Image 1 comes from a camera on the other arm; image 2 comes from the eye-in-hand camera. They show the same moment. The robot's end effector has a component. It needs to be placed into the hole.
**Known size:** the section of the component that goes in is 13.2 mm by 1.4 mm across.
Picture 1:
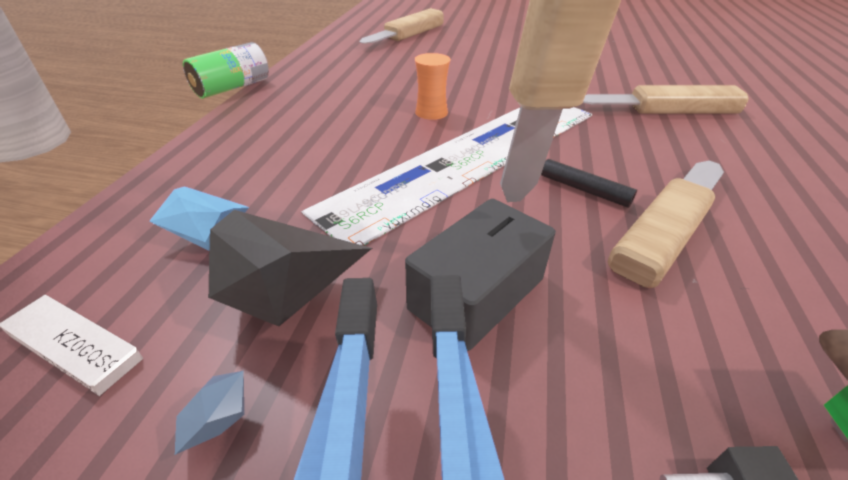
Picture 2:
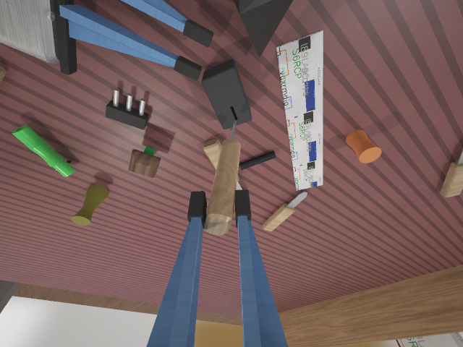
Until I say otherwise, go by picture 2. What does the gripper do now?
Tilt the component's back end 7° right, pivoting on its tip. Twist it 36° counterclockwise, as seen from its back end. Move the component 4.0 mm to the near side. Then slide it straight in.

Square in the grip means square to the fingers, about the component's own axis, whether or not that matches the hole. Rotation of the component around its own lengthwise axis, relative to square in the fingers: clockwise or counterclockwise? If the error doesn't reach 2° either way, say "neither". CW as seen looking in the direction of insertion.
clockwise
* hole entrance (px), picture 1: (500, 226)
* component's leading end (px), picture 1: (513, 201)
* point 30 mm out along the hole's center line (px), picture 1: (512, 154)
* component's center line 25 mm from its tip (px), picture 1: (531, 141)
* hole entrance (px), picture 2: (234, 113)
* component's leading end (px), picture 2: (234, 122)
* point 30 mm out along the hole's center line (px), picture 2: (235, 130)
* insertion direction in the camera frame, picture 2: [-0.02, -0.70, 0.71]
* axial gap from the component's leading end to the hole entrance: 9.9 mm
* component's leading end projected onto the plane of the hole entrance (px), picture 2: (234, 117)
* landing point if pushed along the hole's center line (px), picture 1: (509, 223)
